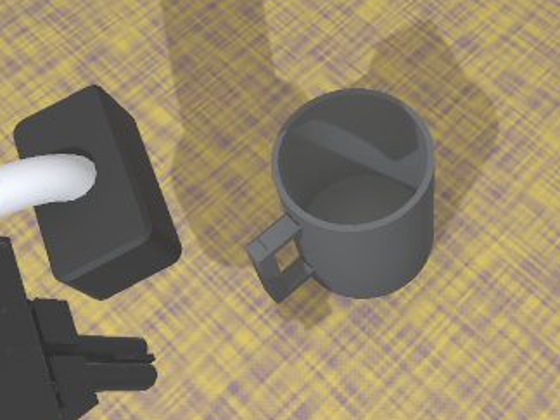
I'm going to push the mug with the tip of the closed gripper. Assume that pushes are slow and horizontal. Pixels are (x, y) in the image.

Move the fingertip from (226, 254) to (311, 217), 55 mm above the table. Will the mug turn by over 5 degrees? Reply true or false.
false
